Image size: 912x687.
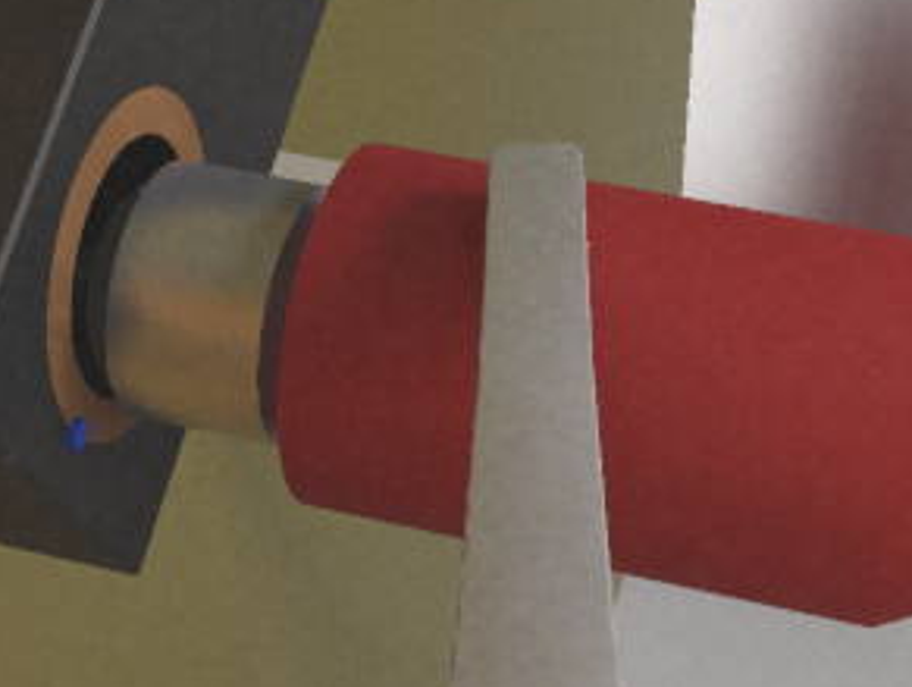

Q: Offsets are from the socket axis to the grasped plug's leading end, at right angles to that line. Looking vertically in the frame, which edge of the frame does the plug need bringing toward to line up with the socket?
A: The top edge

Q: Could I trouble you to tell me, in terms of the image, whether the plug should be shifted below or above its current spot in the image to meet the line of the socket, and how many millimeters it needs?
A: Above, 1.0 mm
